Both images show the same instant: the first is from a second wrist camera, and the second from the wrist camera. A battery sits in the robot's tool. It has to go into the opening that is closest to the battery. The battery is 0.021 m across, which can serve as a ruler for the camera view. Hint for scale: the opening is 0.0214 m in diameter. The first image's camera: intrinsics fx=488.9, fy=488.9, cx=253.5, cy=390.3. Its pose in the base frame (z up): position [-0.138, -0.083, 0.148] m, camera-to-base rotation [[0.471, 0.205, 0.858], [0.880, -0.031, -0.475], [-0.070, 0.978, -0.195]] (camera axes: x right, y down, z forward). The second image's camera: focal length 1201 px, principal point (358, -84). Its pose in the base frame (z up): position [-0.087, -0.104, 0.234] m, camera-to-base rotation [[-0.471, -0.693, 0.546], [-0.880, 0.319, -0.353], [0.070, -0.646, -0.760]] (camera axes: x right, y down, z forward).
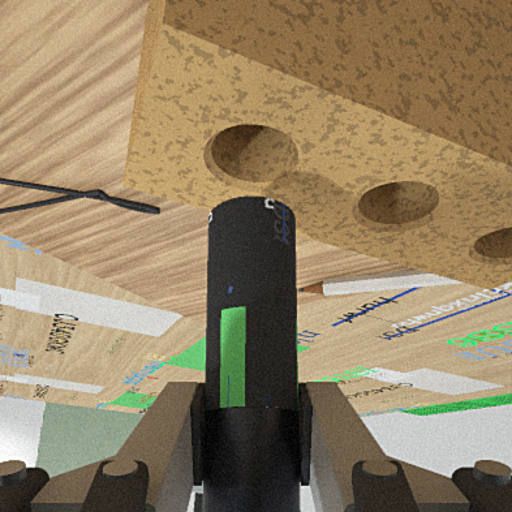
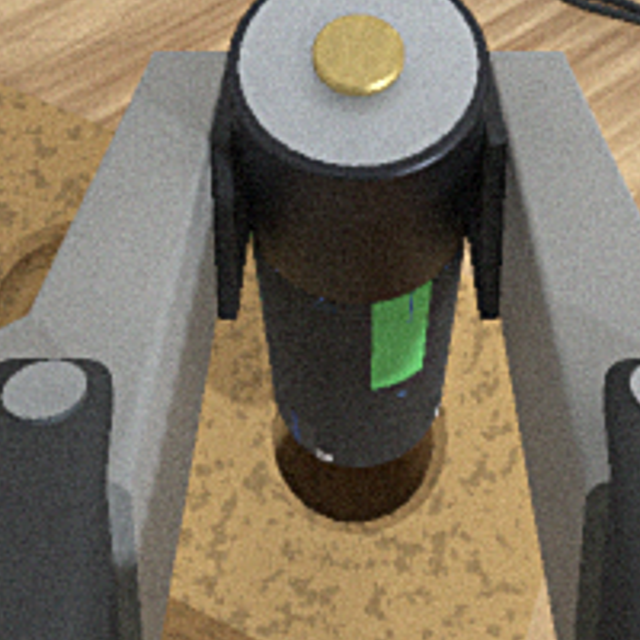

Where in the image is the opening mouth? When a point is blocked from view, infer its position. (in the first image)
(254, 161)

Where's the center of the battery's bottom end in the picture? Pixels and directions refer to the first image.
(251, 219)

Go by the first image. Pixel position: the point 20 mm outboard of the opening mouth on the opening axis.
(248, 236)

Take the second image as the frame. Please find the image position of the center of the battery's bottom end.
(358, 378)

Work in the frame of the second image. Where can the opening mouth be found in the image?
(354, 431)

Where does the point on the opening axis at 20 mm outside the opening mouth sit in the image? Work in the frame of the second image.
(365, 377)

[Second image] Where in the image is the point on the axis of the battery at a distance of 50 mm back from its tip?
(358, 181)

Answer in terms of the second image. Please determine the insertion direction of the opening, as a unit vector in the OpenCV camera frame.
[-0.07, 0.65, 0.76]

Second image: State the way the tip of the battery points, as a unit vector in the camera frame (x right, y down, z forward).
[0.00, 0.65, 0.76]

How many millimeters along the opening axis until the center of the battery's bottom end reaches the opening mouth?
14.6 mm

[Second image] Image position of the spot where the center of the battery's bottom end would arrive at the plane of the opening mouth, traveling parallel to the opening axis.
(350, 416)

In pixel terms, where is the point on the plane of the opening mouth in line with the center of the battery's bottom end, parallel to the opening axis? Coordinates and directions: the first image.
(256, 166)

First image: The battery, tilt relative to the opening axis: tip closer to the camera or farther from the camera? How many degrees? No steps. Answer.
0°

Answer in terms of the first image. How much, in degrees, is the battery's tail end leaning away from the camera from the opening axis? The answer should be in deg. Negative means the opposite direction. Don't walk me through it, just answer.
0

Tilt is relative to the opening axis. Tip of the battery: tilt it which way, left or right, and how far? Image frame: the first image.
4° to the right

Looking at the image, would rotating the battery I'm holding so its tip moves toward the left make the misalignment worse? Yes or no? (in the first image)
Yes

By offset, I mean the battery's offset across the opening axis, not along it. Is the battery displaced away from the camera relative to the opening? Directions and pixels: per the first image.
Yes

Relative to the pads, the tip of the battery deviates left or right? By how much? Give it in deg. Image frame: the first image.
0°

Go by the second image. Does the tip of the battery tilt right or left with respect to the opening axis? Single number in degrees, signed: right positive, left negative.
4

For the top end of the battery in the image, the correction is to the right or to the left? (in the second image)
right
